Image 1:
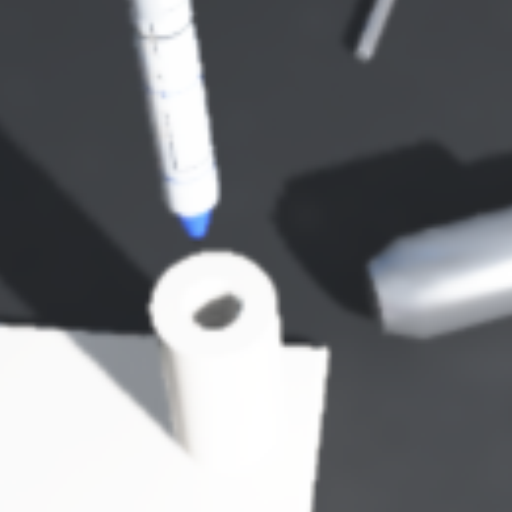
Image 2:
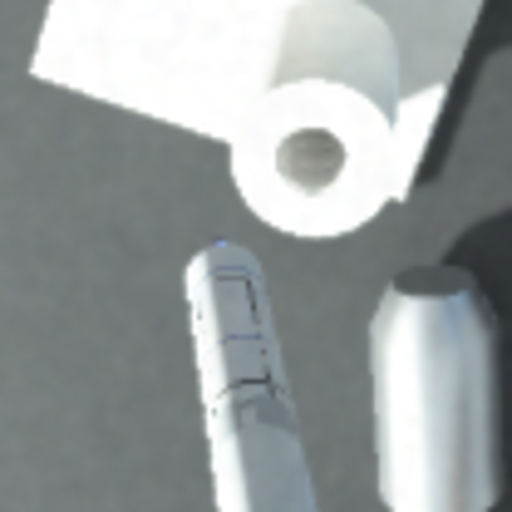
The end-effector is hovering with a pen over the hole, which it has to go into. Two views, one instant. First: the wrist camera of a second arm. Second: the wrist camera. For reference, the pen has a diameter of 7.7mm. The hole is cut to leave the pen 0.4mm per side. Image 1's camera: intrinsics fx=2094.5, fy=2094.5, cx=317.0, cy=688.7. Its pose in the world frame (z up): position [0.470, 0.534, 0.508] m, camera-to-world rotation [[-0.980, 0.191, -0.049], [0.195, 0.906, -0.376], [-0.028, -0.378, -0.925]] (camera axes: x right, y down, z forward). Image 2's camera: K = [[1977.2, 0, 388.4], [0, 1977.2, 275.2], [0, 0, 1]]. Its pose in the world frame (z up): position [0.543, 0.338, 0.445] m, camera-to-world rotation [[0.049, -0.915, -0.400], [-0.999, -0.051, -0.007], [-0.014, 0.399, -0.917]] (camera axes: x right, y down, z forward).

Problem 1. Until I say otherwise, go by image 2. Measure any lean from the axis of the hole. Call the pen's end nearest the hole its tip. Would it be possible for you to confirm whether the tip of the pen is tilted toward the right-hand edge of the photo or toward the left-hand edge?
It is tilted toward the left-hand edge.

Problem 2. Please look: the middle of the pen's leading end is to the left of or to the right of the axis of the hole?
Left
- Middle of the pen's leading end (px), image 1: [198, 242]
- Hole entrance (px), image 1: [213, 305]
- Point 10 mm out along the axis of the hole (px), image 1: [209, 270]
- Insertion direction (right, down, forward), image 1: [0.03, 0.38, 0.93]
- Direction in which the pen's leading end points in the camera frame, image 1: [0.07, 0.52, 0.85]
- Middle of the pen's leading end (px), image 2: [218, 241]
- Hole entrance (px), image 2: [314, 159]
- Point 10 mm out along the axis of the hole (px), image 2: [310, 188]
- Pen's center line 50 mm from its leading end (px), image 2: [260, 464]
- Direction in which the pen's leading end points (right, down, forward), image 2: [-0.15, -0.40, 0.91]
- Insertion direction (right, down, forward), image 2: [0.01, -0.40, 0.92]
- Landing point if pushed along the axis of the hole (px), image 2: [241, 143]
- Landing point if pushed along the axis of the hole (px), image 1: [214, 354]

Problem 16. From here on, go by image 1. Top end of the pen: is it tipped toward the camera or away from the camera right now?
away
